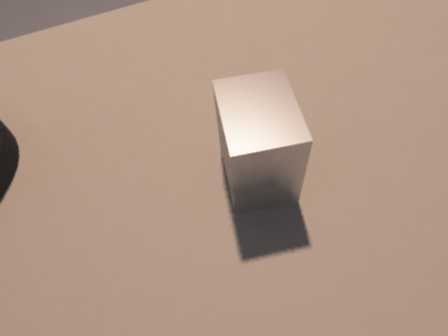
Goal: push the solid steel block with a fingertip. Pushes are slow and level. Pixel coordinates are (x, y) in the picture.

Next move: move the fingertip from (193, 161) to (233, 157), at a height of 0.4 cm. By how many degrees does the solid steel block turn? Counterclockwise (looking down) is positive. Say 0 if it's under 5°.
-27
